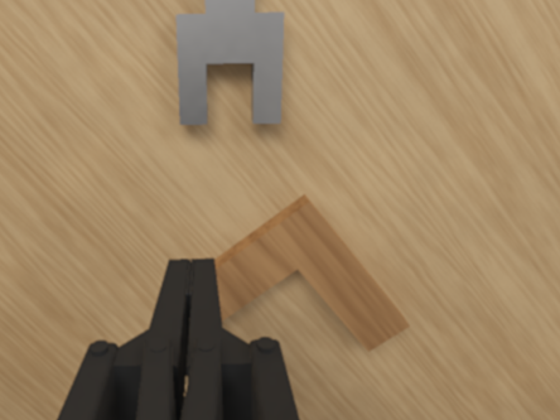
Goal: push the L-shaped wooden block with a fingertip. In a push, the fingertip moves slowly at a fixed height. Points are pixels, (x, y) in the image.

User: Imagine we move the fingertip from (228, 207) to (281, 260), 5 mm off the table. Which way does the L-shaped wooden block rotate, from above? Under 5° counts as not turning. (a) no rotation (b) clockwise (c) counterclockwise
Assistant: a
